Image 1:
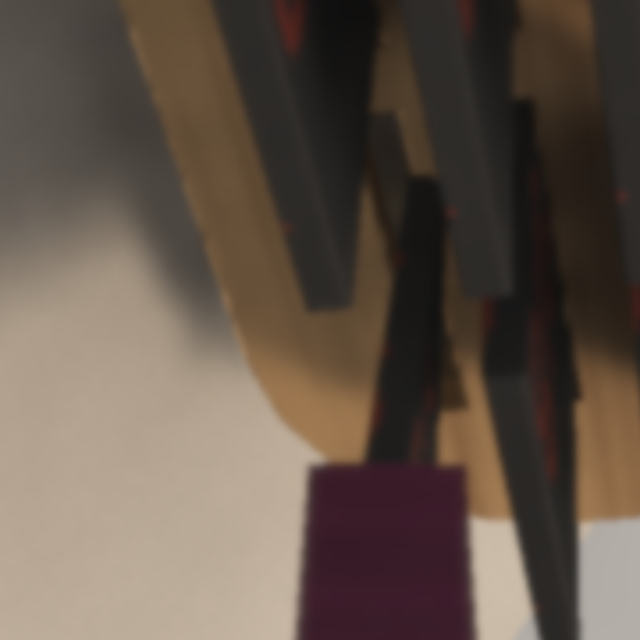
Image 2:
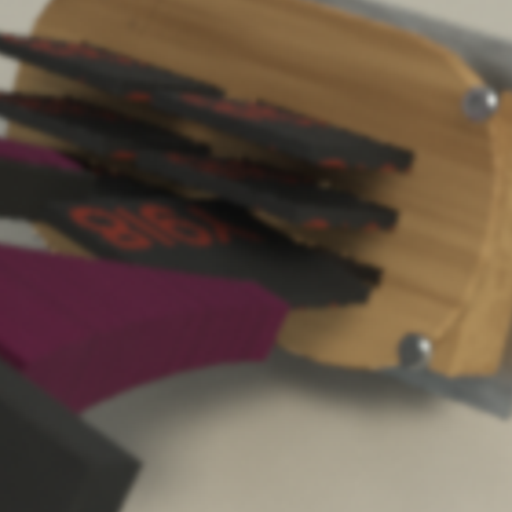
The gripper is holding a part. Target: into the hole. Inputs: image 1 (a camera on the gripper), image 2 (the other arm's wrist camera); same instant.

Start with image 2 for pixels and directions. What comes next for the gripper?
Swing the part's back end 4 deg up in the image, pivoting on its leading end. Turn it 11 deg counterclockwise, as seen from its back end. Move the part 1.6 mm away from the camera. Then guide it straight in.
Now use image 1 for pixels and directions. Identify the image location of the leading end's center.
[425, 324]
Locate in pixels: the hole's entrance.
[414, 274]
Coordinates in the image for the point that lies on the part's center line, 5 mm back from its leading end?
[416, 389]
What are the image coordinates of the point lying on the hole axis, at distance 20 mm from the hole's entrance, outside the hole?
[395, 553]
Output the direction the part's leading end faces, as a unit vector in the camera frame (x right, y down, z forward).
[0.12, -0.73, 0.68]
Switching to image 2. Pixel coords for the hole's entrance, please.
[300, 250]
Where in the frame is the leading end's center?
[297, 249]
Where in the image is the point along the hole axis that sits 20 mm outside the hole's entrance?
[193, 246]
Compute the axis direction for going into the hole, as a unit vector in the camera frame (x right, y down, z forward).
[0.47, 0.07, 0.88]
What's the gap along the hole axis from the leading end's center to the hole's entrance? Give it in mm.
2.7 mm
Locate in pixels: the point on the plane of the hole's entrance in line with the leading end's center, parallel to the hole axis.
[310, 250]
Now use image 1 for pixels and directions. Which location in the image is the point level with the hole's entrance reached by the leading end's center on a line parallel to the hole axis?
[427, 291]
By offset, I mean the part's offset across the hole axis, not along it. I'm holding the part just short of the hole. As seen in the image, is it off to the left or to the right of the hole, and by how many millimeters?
To the right, 0.8 mm
